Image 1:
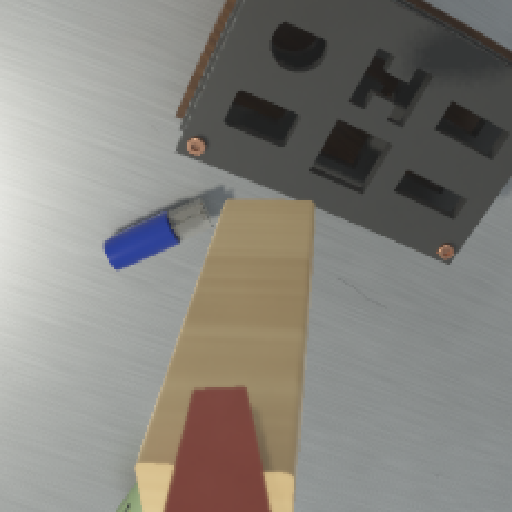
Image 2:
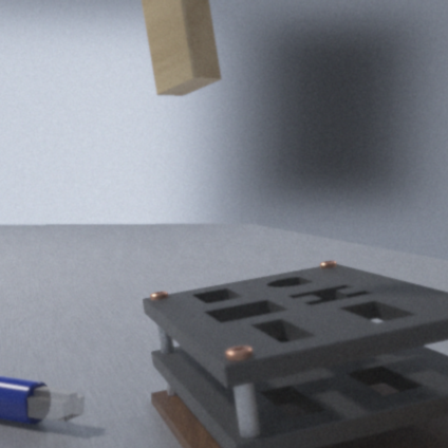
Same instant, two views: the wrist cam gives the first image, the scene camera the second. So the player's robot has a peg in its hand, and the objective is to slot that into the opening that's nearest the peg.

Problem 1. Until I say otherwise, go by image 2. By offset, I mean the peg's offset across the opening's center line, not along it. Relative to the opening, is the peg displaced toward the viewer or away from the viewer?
Away from the viewer
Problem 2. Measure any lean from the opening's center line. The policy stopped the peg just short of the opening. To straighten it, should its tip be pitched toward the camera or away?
Its tip should be pitched away from the camera.
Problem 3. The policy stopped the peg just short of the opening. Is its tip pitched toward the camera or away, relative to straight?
Its tip is pitched toward the camera.
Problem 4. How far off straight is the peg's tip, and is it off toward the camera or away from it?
9°, toward the camera
